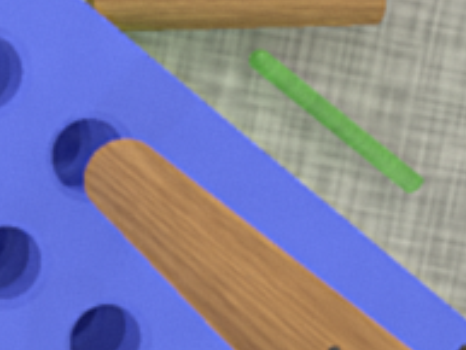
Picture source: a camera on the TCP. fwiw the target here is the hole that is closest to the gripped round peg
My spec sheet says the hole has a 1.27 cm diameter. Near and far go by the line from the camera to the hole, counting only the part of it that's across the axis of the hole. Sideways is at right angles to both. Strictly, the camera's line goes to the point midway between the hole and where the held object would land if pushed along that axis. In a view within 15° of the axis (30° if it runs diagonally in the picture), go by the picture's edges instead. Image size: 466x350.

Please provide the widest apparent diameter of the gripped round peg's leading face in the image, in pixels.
81
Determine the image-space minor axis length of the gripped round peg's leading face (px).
71
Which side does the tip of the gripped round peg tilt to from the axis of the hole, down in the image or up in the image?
Up
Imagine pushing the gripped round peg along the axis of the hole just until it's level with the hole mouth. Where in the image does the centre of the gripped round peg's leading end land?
x=95, y=165
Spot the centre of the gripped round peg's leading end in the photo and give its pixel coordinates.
x=122, y=176
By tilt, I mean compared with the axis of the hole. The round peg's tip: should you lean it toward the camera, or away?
away
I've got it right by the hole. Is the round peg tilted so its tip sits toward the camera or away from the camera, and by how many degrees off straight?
Tip toward the camera, 4°
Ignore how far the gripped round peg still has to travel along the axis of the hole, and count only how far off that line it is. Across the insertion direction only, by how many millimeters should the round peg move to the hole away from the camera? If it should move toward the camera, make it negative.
-1.2 mm
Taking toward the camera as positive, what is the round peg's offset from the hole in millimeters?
-1.2 mm
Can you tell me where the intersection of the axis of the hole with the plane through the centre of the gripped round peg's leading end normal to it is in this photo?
x=118, y=167
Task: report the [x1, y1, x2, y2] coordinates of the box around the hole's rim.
[54, 118, 127, 194]
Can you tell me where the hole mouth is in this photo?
x=91, y=156
